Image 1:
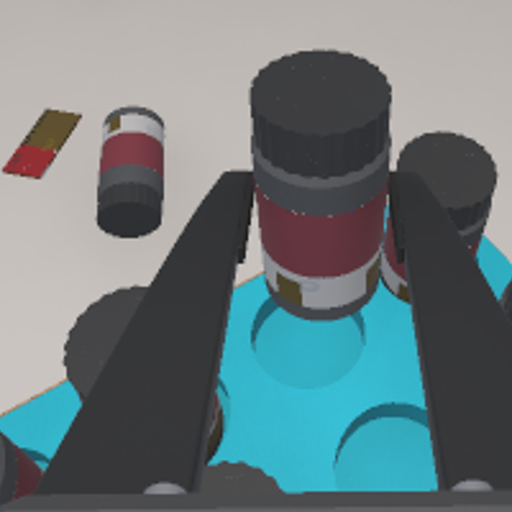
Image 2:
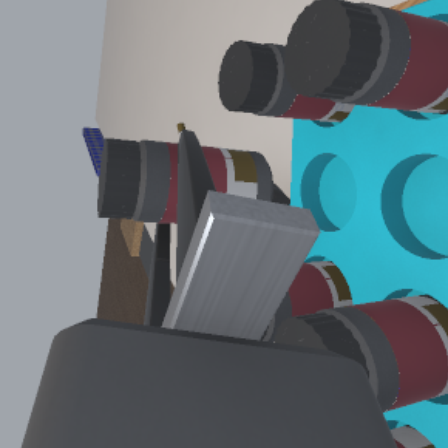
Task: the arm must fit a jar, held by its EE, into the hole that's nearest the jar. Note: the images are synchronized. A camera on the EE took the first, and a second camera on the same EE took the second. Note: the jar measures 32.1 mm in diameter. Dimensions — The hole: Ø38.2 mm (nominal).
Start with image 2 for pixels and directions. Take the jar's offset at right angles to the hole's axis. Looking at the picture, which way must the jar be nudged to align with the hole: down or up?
Down
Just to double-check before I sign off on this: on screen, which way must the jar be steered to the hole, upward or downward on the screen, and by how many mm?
Downward, 1.3 mm
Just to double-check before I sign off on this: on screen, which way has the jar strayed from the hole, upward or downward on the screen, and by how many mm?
Upward, 1.3 mm
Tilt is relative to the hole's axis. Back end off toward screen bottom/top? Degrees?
Toward screen top, 4°
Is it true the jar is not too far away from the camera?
Yes
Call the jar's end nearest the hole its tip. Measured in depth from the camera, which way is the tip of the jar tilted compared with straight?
Toward the camera
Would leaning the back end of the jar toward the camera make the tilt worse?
No
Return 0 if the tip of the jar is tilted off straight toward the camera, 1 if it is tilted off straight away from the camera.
0
